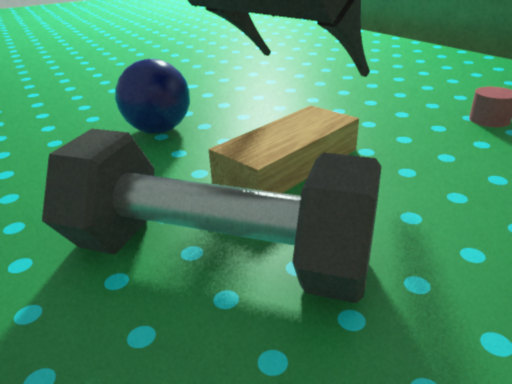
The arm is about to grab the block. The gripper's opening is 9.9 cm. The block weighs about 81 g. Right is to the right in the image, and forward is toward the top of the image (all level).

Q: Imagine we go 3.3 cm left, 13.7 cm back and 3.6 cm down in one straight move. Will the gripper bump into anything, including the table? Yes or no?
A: Yes
